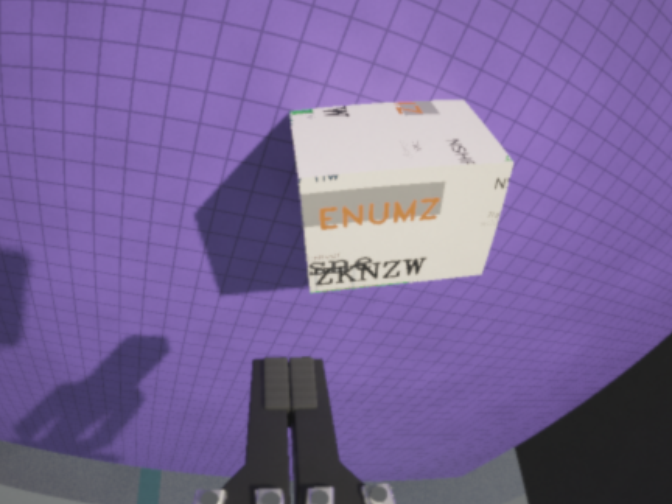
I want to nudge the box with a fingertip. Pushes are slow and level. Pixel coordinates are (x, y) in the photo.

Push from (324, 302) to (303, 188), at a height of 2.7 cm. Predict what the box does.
It slides, and turns clockwise by about 50° (seen from above).
